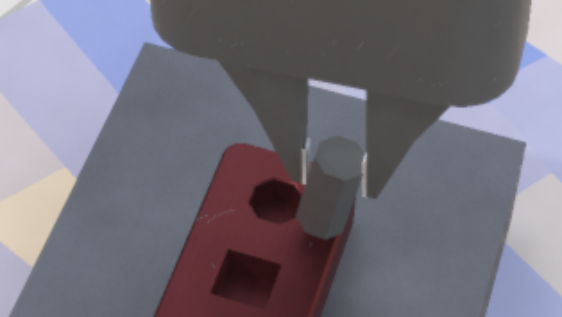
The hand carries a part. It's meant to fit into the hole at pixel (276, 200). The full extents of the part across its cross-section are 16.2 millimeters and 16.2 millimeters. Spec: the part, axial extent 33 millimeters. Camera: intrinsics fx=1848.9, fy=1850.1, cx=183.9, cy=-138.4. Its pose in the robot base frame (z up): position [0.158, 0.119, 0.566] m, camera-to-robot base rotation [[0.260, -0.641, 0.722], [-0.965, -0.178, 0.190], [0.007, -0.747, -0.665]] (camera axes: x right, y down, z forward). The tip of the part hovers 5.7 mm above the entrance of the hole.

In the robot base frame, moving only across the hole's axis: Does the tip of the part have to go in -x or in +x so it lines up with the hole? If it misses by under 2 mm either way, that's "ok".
+x

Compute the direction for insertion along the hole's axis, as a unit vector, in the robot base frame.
[0.00, 0.00, -1.00]

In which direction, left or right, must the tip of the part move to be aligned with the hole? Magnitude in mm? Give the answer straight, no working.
Left, 15 mm

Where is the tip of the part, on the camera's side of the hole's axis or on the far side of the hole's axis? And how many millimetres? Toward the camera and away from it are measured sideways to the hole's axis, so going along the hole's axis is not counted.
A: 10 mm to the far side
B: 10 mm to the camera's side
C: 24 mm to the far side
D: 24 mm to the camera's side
B

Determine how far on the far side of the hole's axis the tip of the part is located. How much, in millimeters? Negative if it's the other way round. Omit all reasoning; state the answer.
-10

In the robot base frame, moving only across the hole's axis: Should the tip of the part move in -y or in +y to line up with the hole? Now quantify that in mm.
+y, 17 mm

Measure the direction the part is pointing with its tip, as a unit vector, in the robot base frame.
[0.01, 0.14, -0.99]

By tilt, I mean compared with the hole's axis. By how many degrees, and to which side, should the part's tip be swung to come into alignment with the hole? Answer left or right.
8 degrees, right

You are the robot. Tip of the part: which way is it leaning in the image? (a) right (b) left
b
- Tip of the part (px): [321, 216]
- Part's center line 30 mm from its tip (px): [339, 162]
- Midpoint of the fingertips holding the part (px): [335, 185]
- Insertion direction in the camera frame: [-0.01, 0.75, 0.67]
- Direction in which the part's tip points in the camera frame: [-0.14, 0.71, 0.69]
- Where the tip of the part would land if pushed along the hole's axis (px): [320, 227]
